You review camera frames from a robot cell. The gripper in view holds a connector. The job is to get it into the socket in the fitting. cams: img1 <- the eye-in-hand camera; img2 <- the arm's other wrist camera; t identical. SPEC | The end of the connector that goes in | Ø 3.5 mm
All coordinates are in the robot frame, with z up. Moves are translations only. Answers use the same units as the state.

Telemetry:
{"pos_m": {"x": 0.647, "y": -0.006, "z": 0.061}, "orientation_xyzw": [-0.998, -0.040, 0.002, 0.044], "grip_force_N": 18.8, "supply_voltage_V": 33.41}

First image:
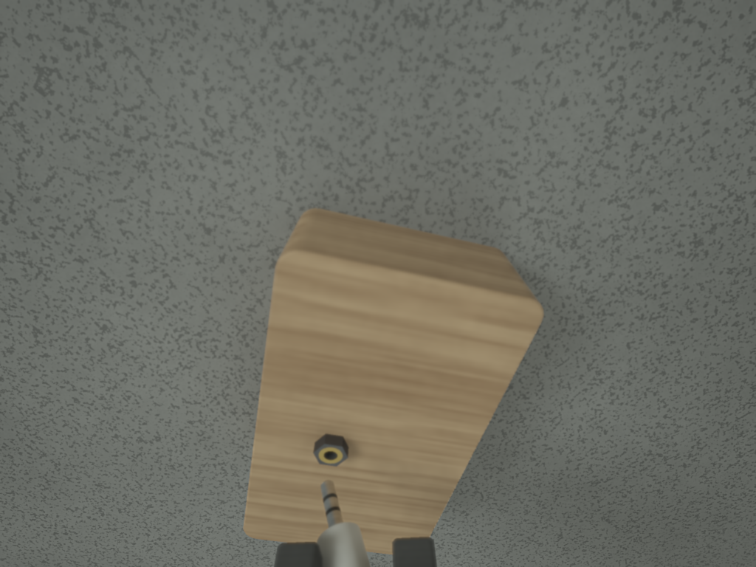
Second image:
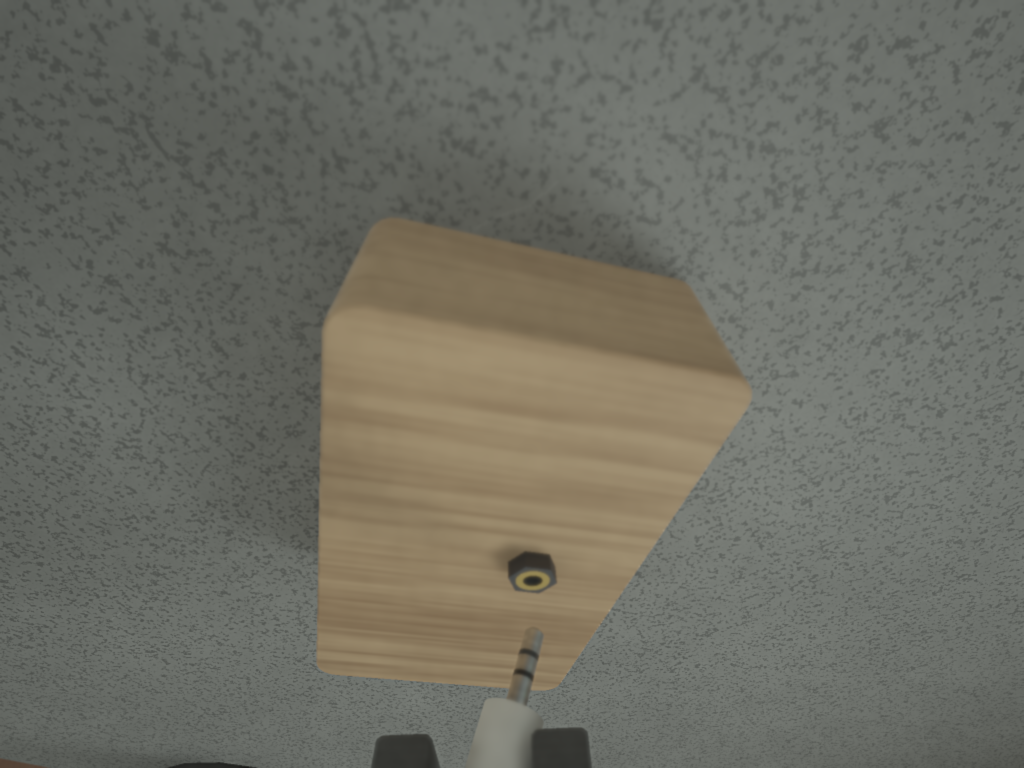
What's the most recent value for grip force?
18.8 N

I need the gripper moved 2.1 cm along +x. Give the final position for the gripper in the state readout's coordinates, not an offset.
{"x": 0.668, "y": -0.006, "z": 0.061}

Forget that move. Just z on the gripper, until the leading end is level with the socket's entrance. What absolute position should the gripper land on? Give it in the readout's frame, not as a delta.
{"x": 0.647, "y": -0.006, "z": 0.052}
